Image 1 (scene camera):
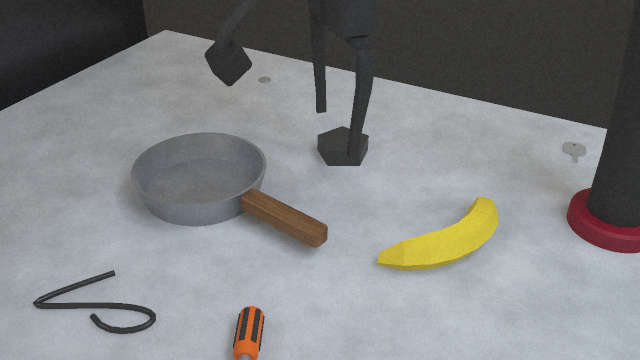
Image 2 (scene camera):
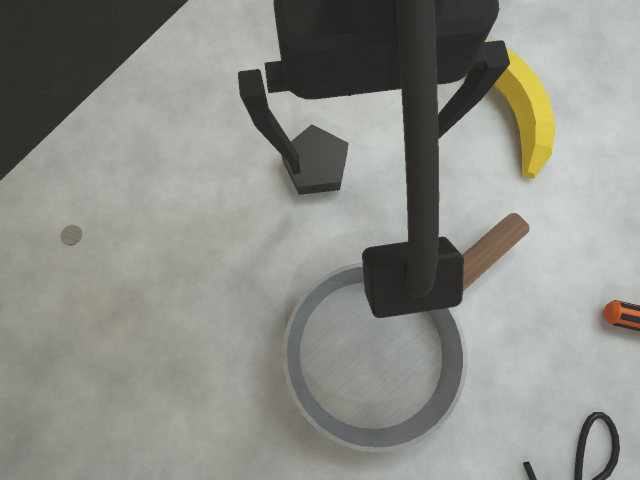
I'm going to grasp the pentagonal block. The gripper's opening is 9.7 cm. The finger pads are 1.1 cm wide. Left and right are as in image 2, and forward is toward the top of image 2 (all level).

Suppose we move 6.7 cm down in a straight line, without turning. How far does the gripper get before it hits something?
About 3.3 cm
